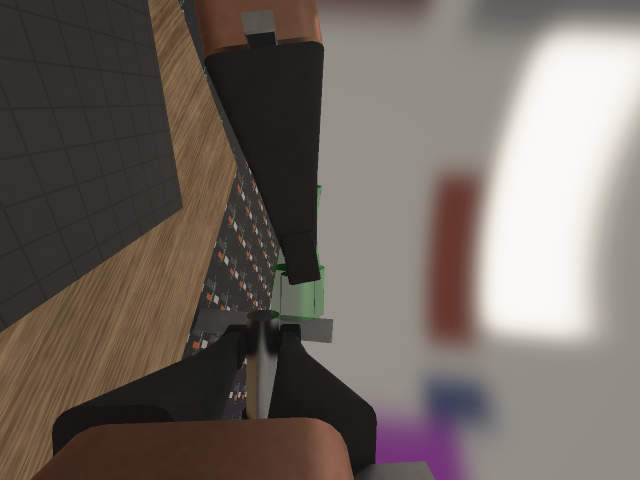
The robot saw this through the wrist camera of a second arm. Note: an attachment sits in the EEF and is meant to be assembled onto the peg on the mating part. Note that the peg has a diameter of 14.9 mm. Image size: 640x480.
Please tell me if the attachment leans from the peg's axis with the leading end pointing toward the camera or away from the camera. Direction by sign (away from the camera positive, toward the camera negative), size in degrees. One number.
0
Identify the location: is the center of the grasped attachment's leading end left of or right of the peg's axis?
right
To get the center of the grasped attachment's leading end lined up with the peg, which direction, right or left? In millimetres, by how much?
left, 16 mm
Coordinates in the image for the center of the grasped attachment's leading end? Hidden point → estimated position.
(297, 312)
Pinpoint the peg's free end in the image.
(263, 314)
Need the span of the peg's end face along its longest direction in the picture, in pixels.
33 px
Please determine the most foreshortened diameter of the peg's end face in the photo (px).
11 px
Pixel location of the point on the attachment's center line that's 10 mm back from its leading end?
(297, 291)
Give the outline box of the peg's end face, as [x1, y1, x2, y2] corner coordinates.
[246, 309, 279, 320]
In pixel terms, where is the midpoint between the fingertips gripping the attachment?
(304, 272)
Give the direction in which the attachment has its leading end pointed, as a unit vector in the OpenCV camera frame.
[-0.02, 1.00, 0.07]
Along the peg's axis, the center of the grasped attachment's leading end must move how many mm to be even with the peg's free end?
1 mm
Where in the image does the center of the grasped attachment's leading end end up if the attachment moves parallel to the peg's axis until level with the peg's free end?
(297, 314)
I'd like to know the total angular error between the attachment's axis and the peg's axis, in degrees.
0 degrees
